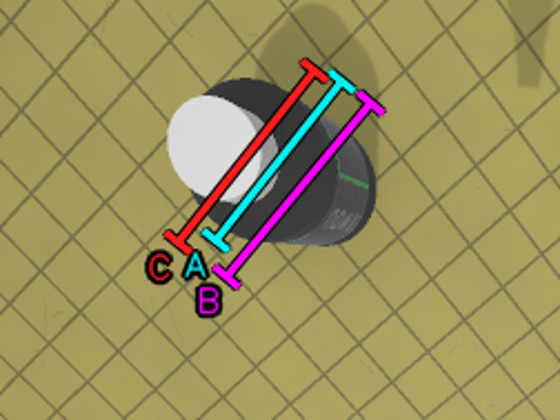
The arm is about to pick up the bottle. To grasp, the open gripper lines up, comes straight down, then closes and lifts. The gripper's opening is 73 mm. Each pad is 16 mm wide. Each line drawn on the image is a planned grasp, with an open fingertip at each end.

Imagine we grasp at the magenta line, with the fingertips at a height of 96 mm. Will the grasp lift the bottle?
No.
